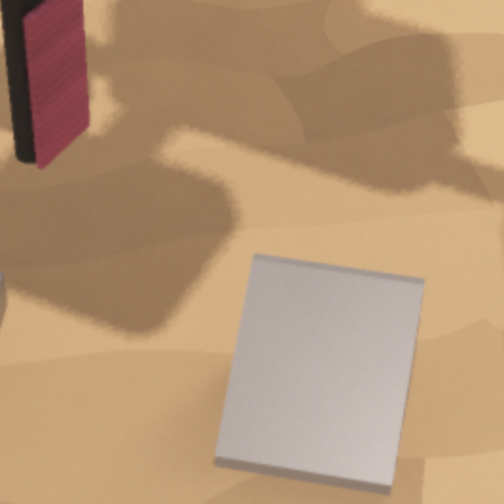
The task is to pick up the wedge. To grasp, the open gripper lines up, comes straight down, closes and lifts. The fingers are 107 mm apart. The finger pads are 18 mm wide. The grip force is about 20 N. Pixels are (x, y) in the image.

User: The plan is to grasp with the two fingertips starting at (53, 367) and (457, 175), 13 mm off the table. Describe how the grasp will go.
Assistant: A finger catches its edge, and pushes it aside.
